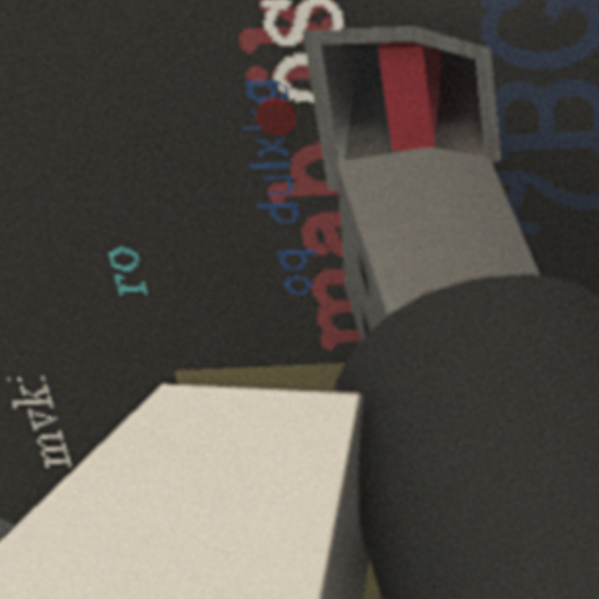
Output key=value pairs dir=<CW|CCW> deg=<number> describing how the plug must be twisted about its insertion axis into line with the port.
dir=CCW deg=4
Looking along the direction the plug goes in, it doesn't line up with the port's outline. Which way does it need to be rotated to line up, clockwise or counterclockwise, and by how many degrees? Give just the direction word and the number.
counterclockwise 4
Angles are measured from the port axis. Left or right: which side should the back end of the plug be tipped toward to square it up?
Left
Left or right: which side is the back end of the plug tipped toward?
Right
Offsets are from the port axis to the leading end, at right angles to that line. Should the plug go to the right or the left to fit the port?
It should go to the left.
